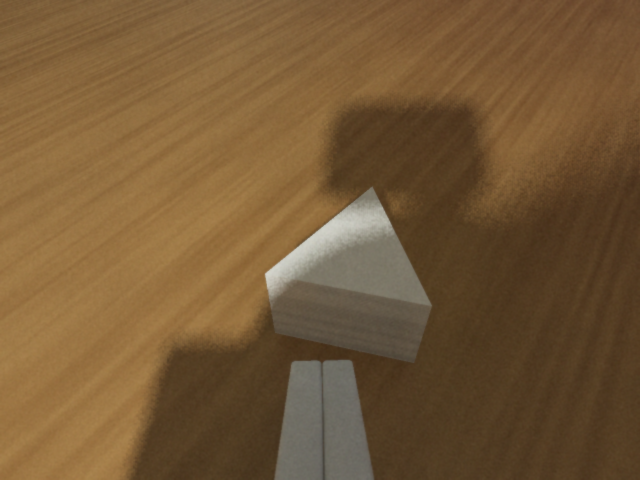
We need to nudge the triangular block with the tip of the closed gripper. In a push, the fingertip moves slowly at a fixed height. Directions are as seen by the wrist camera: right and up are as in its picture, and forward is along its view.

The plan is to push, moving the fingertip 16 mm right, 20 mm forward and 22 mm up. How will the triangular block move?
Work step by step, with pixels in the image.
The push goes from (322, 408) to (380, 301).
In the image, it goes mostly up.
The center of mass is at (353, 282).
The push's line passes right of the center of mass.
Pushing up, right of the center of mass, turns it counterclockwise.
Answer: It slides, and turns counterclockwise by about 25° (seen from above).
